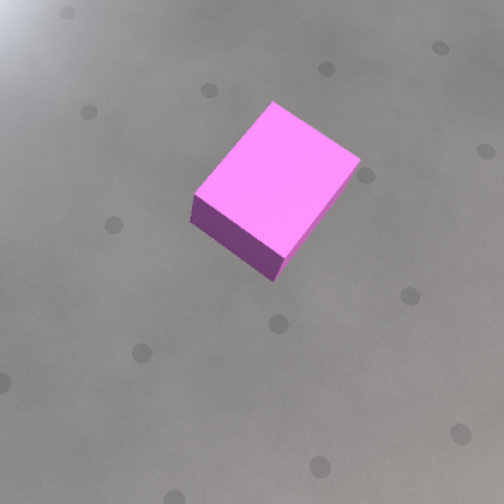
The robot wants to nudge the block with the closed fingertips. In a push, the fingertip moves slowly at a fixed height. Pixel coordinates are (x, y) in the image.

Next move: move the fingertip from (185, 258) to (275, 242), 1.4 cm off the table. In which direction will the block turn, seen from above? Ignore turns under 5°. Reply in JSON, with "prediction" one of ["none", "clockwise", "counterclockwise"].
{"prediction": "counterclockwise"}
